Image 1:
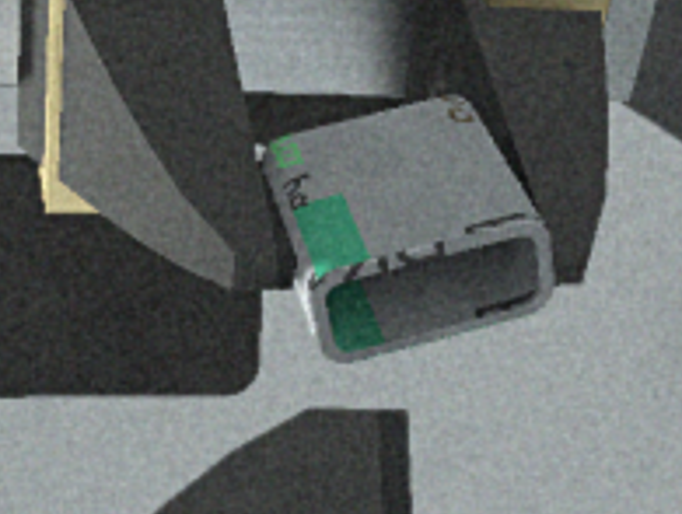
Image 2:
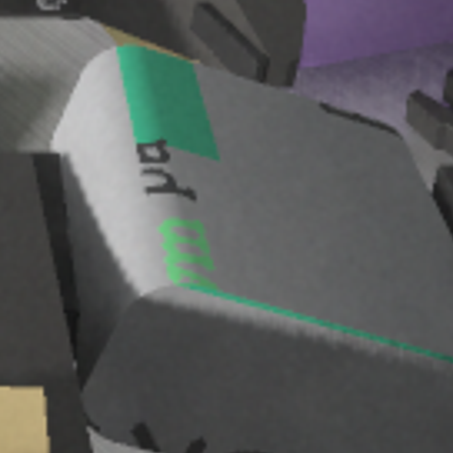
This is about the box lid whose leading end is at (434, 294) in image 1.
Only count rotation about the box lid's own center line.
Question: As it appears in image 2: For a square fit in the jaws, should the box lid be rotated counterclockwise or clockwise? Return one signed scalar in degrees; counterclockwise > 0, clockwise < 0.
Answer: 17

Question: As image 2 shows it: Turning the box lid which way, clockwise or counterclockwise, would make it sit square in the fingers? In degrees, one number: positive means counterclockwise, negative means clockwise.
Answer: 17

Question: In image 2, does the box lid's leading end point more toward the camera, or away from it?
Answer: Away
